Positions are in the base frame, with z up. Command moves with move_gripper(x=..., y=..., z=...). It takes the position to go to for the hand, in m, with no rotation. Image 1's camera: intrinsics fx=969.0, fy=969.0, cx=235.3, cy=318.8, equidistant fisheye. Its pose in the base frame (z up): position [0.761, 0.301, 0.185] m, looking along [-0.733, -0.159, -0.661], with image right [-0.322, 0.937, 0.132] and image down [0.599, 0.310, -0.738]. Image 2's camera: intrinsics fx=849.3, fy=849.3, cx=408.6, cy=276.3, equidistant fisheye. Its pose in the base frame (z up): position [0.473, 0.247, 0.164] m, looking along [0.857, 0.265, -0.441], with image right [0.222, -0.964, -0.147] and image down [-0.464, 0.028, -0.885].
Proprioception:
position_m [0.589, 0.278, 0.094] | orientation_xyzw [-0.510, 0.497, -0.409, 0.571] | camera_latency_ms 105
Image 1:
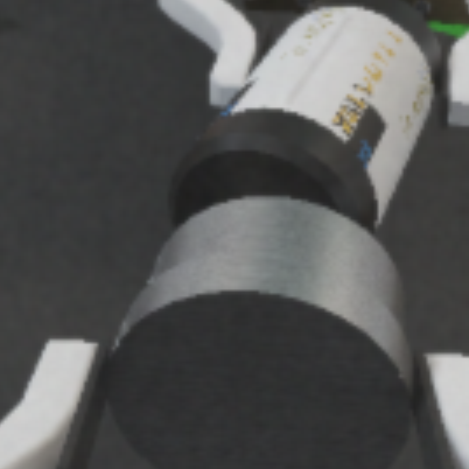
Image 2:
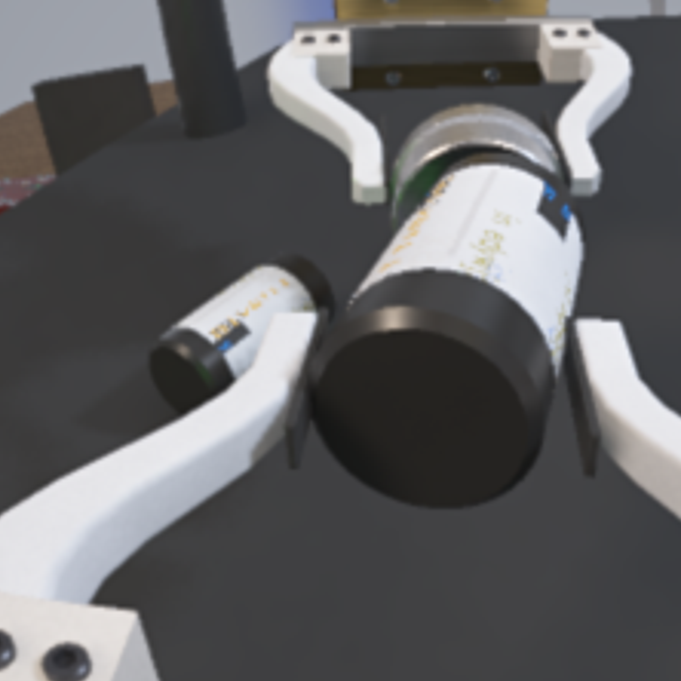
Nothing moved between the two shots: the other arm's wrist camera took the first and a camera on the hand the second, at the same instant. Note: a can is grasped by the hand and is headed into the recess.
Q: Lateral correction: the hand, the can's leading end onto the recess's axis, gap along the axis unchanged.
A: move_gripper(x=0.588, y=0.283, z=0.090)
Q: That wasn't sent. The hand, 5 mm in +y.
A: move_gripper(x=0.589, y=0.283, z=0.094)
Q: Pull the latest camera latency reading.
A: 105 ms
